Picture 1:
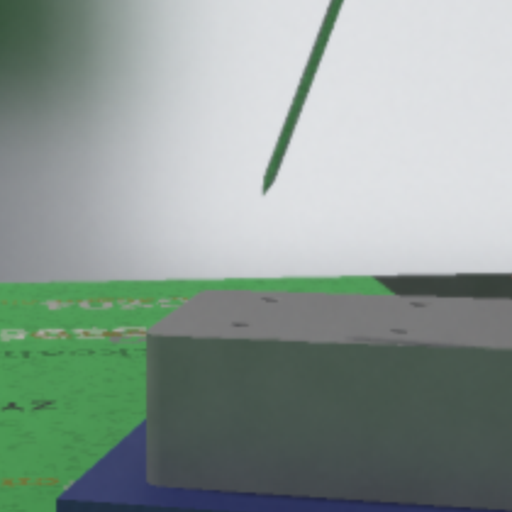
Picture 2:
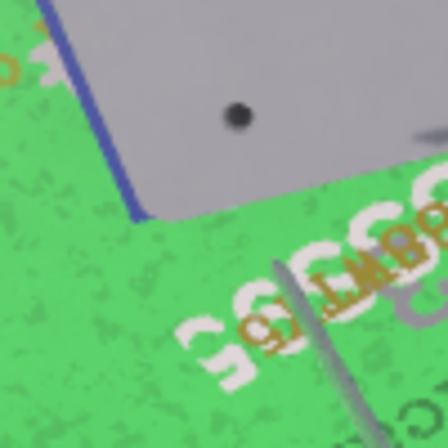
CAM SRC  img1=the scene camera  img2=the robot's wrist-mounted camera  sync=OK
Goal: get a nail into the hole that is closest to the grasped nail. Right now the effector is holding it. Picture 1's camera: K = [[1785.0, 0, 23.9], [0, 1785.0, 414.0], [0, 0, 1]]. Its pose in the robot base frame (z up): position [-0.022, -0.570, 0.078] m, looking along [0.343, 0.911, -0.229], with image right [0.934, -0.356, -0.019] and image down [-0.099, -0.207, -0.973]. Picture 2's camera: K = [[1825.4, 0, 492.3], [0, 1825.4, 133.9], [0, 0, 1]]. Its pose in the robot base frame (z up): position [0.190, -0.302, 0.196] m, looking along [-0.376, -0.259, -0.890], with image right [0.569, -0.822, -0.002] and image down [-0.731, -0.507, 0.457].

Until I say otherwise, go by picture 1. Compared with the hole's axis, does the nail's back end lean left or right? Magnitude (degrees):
19° right
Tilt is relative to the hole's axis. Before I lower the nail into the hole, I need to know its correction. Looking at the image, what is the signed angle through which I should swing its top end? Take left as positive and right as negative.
19°
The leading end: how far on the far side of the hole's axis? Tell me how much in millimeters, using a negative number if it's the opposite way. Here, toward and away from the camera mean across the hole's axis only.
-6.6
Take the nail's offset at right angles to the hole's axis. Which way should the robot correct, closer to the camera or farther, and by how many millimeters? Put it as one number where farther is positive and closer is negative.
+6.6 mm
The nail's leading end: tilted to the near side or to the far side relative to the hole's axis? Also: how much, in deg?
10° to the far side
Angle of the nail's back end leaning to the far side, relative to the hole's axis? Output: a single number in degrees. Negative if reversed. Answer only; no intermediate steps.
-10
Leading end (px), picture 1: (262, 196)
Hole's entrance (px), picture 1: (242, 324)
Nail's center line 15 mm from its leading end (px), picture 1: (298, 101)
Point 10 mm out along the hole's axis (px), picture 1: (243, 260)
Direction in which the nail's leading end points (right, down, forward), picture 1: [-0.29, 0.86, 0.41]
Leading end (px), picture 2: (273, 259)
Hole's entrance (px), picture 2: (239, 117)
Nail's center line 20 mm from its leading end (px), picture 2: (336, 370)
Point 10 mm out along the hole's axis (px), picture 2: (226, 163)
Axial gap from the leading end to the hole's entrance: 20.6 mm
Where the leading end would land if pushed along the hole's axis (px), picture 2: (294, 156)
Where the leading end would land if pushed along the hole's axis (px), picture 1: (261, 332)
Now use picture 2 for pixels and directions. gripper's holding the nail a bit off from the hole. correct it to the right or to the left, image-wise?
to the left
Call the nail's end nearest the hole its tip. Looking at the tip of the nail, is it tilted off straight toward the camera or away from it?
Away
